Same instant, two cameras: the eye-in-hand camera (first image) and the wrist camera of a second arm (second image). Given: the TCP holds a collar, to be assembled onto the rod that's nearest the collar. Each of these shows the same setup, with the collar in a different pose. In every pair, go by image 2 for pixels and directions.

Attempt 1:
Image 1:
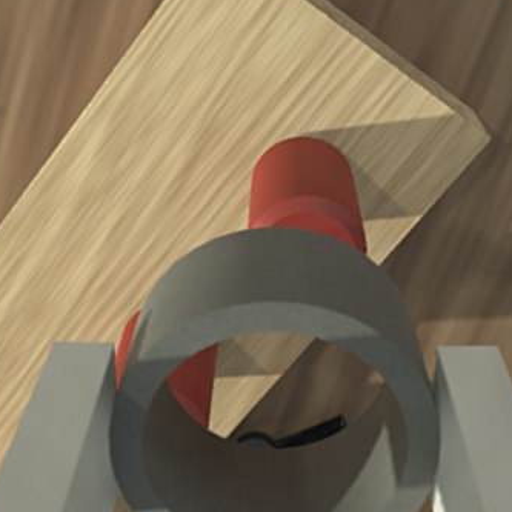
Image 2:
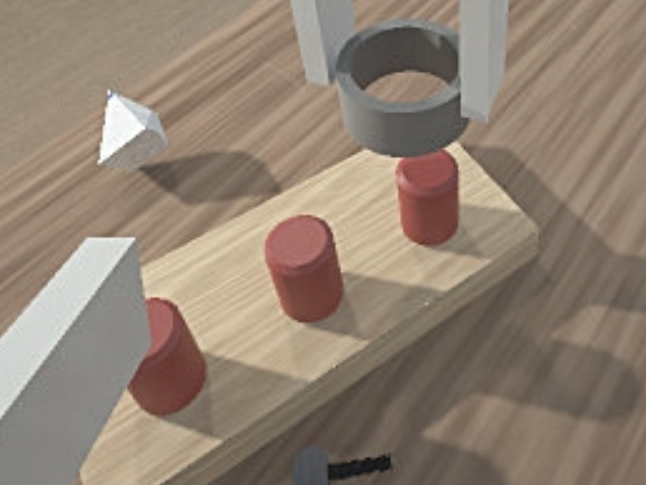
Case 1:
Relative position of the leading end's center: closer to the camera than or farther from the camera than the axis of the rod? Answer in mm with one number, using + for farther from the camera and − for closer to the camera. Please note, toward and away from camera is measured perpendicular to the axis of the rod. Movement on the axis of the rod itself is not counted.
2

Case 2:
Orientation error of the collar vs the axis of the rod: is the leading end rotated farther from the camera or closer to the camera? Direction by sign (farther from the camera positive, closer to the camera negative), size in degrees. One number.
0

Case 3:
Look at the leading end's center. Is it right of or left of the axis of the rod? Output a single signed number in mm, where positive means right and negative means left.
-5

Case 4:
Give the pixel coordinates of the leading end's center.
(407, 107)

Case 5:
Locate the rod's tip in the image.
(427, 166)

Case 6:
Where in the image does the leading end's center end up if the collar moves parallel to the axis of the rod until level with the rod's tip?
(412, 164)

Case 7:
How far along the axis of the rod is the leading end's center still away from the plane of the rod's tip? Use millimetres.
28 mm

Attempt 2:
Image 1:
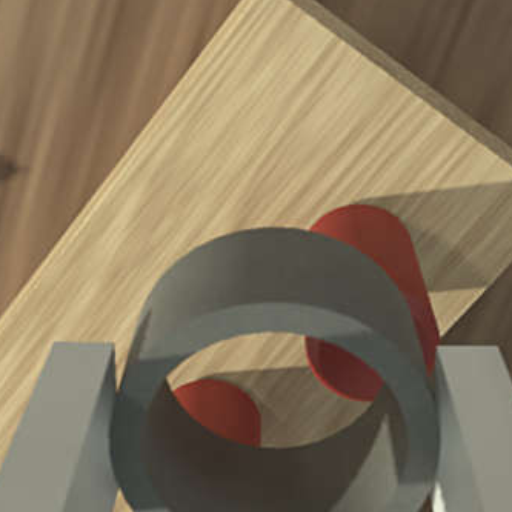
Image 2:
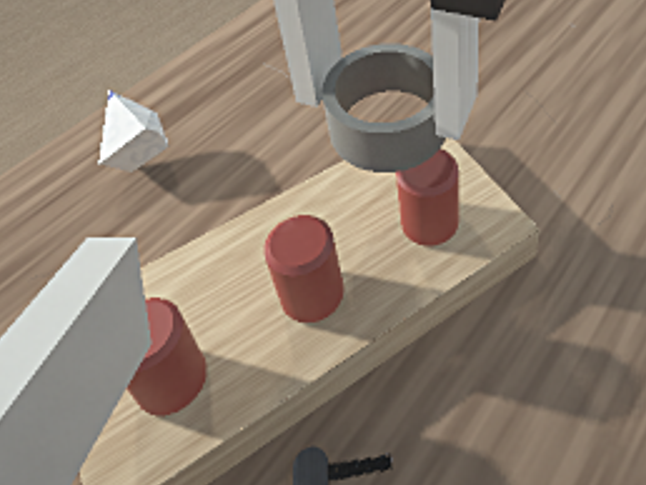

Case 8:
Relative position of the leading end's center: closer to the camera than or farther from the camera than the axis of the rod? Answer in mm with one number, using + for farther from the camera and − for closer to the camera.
12

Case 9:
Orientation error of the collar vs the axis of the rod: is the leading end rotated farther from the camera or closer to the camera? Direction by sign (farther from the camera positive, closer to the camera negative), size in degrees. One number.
0

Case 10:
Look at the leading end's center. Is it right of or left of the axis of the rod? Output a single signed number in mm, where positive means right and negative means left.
-12

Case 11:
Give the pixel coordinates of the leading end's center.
(389, 125)

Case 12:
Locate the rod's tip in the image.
(427, 166)

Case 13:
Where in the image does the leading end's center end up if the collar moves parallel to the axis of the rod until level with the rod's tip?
(391, 143)

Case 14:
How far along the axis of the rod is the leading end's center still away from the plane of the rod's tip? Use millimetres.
9 mm

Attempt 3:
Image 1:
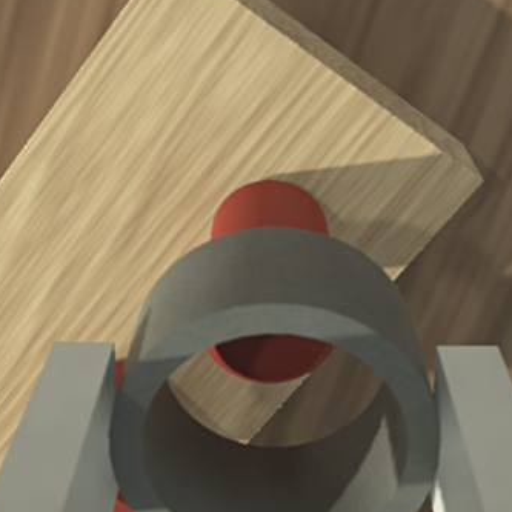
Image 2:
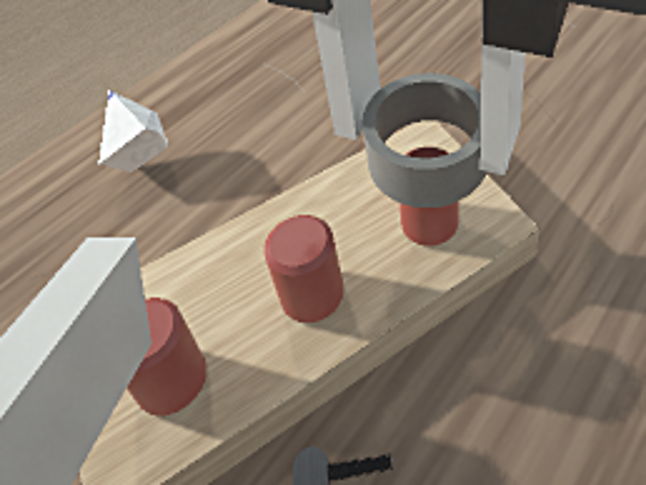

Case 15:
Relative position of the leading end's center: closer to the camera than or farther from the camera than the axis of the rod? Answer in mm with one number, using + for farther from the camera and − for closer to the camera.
0

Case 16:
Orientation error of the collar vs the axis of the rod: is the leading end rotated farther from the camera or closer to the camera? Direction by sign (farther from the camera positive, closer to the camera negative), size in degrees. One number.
0

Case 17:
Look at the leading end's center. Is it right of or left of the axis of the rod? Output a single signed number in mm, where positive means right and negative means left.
1

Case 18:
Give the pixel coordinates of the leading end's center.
(429, 157)

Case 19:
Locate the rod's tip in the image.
(427, 166)

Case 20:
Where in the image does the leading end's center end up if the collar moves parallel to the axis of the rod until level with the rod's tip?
(429, 167)

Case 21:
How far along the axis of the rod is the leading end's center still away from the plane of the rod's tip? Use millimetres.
5 mm
